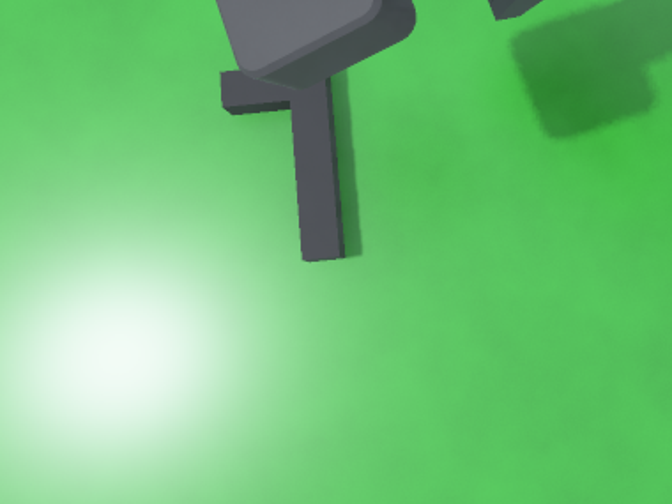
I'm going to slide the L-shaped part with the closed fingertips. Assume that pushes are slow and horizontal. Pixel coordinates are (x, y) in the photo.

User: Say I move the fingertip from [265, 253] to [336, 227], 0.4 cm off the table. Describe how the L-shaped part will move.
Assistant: It slides, and turns counterclockwise by about 25° (seen from above).
